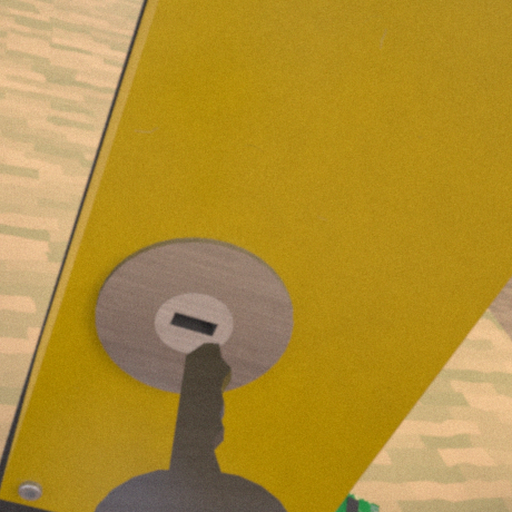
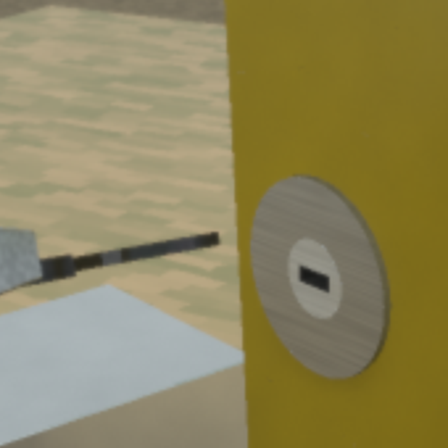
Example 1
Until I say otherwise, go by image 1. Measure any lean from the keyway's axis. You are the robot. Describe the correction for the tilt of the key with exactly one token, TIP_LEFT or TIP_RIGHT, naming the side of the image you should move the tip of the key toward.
TIP_LEFT

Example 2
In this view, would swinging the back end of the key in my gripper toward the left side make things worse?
Yes

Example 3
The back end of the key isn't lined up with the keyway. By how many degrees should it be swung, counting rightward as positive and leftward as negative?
+3°

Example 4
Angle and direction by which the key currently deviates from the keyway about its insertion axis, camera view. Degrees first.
19° counterclockwise

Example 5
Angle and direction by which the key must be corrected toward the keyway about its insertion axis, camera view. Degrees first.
19° clockwise

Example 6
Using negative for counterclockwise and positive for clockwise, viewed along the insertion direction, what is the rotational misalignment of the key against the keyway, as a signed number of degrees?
-19°

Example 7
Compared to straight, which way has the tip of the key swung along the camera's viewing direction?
Away from the camera

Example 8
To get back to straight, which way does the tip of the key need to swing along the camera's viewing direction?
Toward the camera

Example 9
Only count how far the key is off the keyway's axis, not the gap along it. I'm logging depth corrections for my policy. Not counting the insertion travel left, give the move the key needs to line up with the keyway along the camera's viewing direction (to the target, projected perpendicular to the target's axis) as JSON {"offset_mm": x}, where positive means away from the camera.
{"offset_mm": 10.2}

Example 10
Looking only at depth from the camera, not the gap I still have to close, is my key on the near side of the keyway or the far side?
It's on the near side.

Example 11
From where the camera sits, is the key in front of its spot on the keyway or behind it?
in front

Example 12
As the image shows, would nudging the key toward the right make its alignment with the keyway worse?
Yes
